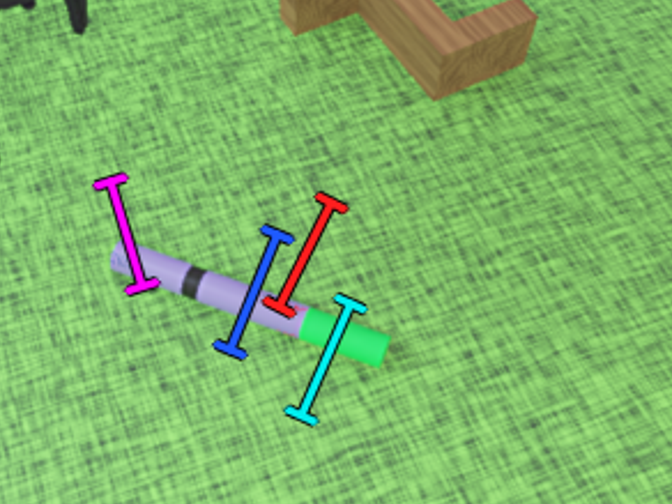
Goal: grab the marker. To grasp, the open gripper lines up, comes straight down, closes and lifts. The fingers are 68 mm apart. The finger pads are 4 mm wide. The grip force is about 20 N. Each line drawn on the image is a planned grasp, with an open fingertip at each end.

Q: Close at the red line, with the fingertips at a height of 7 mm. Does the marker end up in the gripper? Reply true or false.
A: false
